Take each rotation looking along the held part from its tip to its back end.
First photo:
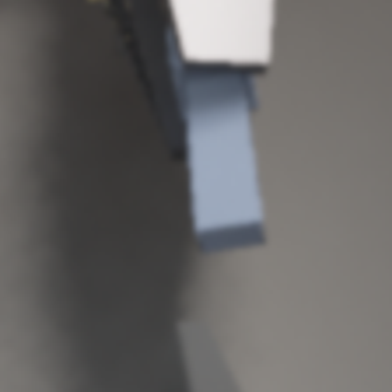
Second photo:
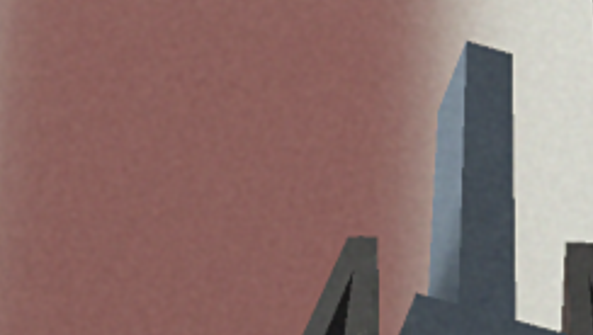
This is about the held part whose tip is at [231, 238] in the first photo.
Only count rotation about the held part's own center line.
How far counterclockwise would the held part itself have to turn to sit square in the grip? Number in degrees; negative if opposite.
-17
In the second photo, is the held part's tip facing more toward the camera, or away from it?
Away
